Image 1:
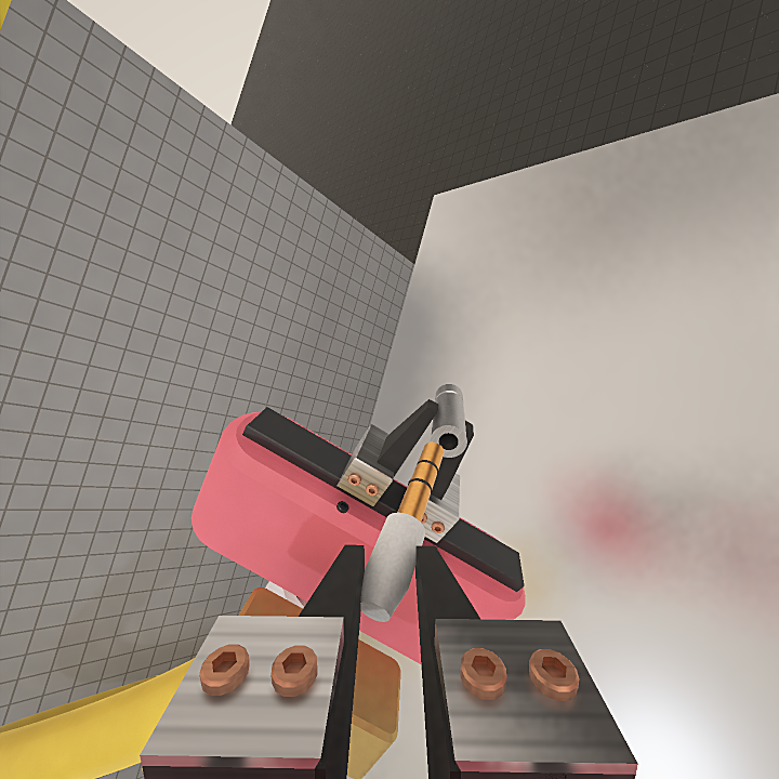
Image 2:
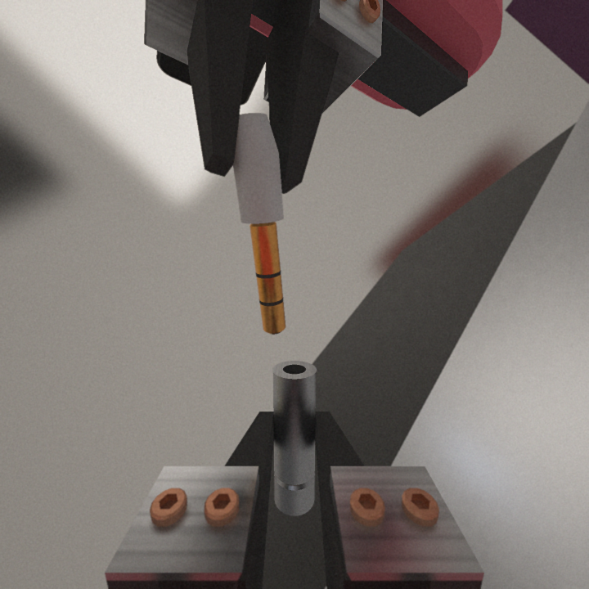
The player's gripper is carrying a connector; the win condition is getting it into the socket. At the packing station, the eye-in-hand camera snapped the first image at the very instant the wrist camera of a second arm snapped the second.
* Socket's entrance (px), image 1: (448, 441)
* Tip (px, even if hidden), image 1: (434, 448)
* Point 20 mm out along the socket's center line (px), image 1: (448, 475)
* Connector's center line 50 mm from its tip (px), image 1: (375, 608)
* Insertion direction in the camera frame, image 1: [0.15, -0.35, 0.92]
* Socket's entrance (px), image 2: (294, 369)
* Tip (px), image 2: (274, 330)
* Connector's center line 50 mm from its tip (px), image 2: (251, 120)
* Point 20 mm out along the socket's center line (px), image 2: (294, 299)
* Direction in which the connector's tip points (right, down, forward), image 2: [0.07, 0.91, 0.40]
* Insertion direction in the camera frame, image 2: [0.00, 0.99, 0.15]
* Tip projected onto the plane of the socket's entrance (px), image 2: (275, 368)
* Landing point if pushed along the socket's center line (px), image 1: (435, 431)
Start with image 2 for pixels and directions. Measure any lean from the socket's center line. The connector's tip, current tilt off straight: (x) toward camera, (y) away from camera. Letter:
y
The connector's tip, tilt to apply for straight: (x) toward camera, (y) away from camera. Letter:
x
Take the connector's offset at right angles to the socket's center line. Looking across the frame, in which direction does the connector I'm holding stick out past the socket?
To the left.
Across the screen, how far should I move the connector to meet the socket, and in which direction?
5.5 mm to the right
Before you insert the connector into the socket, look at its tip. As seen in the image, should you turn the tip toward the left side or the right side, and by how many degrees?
The left side, 4 degrees
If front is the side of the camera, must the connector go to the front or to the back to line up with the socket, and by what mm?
To the front, 1.0 mm.
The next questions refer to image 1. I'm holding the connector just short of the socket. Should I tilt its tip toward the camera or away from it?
Away from the camera.
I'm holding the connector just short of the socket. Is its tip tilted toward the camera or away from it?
Toward the camera.
